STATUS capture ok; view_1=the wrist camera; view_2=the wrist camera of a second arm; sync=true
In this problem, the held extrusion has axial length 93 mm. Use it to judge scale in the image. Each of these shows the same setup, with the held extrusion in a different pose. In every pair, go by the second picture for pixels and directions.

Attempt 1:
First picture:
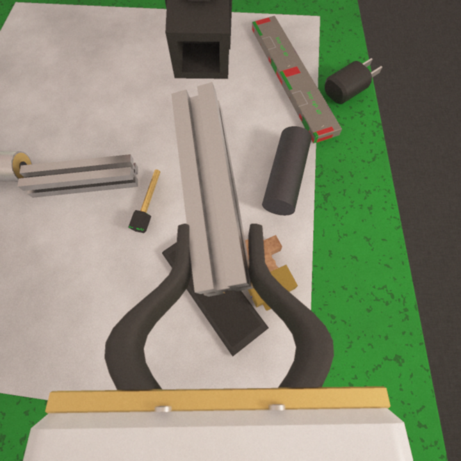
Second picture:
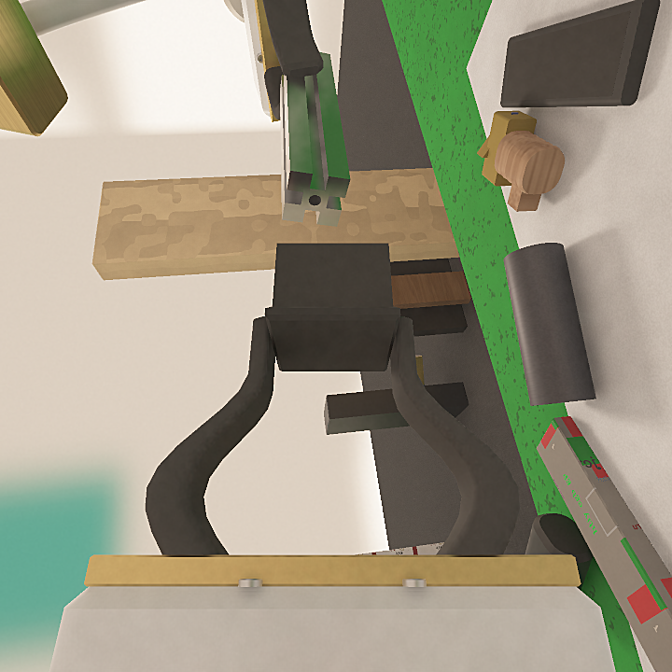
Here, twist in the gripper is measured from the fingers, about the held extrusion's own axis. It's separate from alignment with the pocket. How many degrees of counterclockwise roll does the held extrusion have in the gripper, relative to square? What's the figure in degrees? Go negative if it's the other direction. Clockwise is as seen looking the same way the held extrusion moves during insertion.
+13
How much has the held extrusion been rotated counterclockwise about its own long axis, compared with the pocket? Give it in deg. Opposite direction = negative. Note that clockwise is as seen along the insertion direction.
+13
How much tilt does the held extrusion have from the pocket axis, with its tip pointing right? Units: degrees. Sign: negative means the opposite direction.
+4
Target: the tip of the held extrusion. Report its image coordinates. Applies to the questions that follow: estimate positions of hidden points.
[314, 200]
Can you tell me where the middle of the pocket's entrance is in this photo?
[332, 276]

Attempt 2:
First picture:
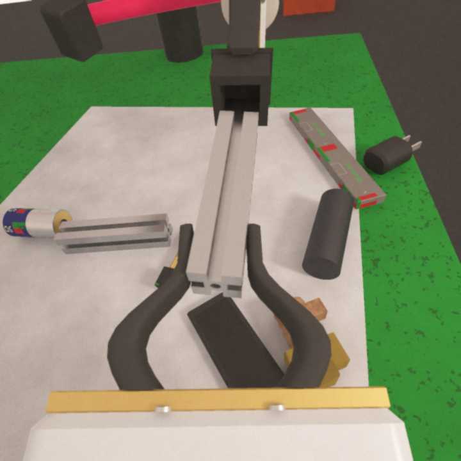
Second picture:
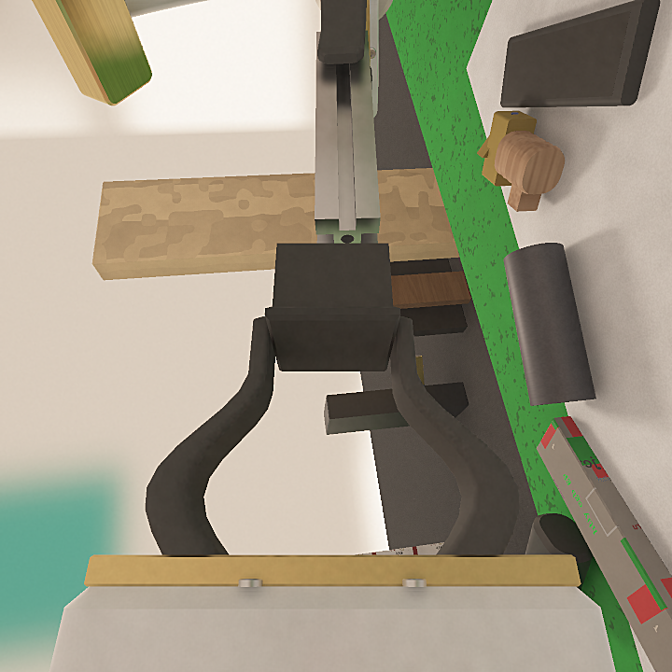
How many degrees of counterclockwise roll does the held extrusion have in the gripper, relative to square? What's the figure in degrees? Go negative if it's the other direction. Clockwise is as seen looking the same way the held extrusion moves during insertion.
+3
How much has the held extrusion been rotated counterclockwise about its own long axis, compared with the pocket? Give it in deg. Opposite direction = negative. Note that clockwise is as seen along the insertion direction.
-2
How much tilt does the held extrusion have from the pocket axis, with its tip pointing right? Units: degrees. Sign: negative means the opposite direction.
+1
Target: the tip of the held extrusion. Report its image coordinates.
[347, 239]
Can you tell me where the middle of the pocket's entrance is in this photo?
[332, 276]

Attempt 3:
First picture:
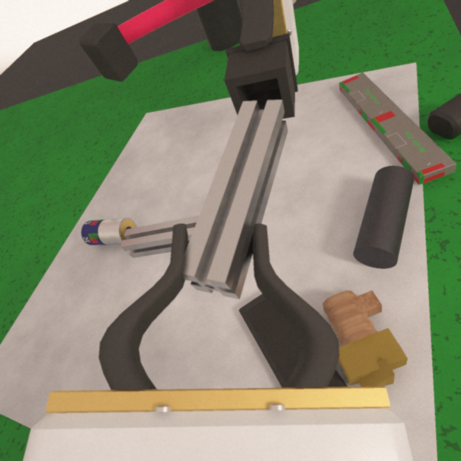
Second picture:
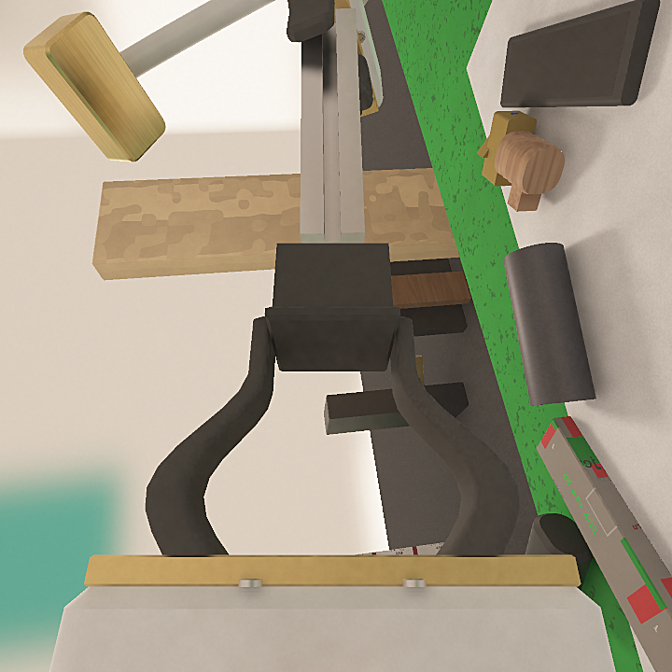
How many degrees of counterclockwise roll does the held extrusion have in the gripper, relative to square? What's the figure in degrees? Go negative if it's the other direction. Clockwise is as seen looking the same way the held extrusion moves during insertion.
+19
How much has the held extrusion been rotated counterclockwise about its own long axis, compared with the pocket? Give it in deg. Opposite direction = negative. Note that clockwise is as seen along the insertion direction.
-1
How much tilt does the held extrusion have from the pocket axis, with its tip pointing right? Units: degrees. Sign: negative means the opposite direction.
+1
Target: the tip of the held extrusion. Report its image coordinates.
[333, 248]
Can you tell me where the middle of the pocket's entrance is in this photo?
[332, 276]

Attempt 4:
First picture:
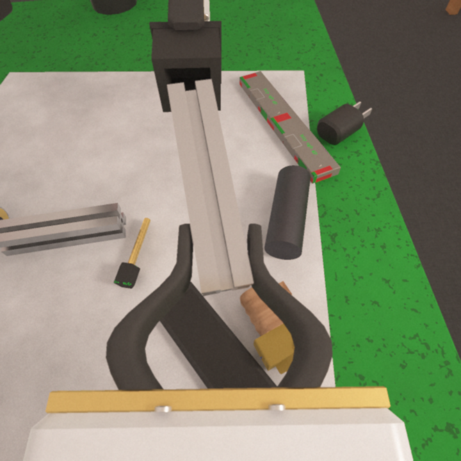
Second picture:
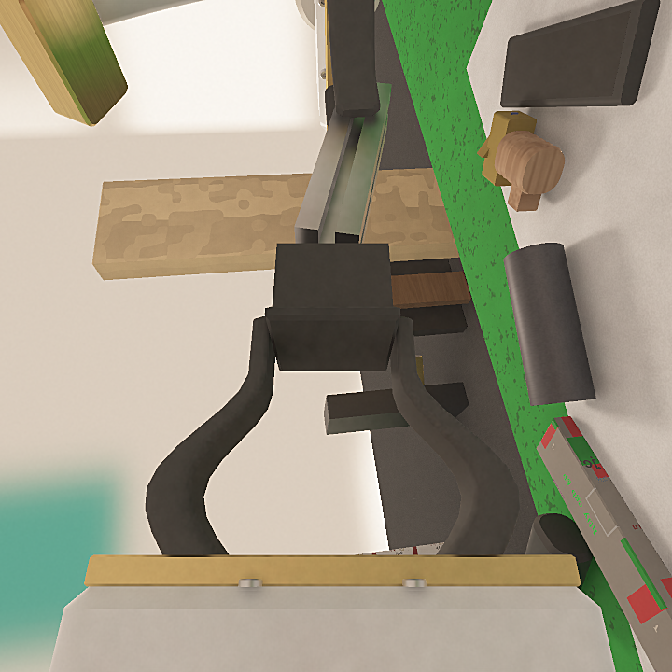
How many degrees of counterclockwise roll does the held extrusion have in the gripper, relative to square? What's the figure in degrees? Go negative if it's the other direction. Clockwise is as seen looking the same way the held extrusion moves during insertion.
-1
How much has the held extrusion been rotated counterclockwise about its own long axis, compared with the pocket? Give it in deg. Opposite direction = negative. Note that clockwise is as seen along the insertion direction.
0
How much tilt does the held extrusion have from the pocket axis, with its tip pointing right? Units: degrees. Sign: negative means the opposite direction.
-10
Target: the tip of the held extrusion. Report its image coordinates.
[326, 255]
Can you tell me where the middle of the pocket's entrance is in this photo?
[332, 276]

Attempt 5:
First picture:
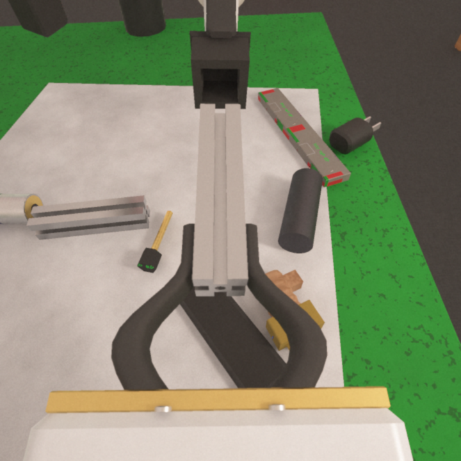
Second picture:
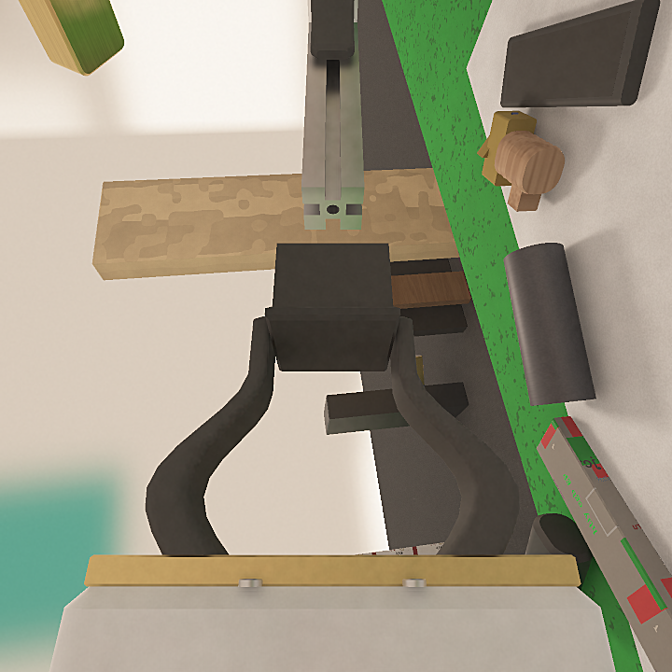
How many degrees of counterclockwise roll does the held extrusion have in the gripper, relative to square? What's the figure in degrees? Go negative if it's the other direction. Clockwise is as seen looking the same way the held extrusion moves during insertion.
0
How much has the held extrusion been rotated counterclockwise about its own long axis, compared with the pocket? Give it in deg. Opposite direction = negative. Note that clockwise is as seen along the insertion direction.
0
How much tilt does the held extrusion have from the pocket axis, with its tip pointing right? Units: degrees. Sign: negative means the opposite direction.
0
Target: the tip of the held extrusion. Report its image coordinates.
[332, 209]
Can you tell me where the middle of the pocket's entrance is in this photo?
[332, 276]

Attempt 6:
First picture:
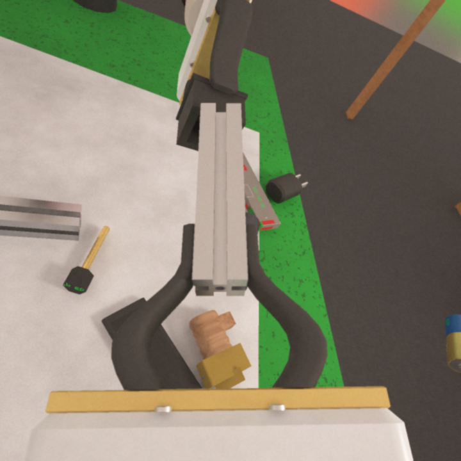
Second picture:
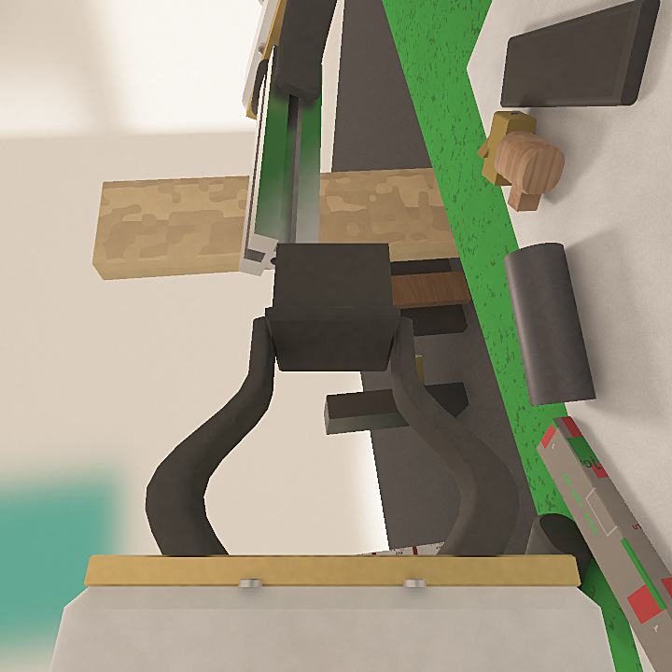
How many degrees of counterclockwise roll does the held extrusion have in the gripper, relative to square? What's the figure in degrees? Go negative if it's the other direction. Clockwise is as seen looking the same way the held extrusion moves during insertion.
0
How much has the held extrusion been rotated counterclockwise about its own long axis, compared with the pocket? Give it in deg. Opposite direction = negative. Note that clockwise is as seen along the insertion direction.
+23
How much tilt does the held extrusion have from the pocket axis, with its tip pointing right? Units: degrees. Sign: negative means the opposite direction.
0
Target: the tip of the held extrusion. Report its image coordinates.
[277, 261]
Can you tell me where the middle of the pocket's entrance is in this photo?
[332, 276]
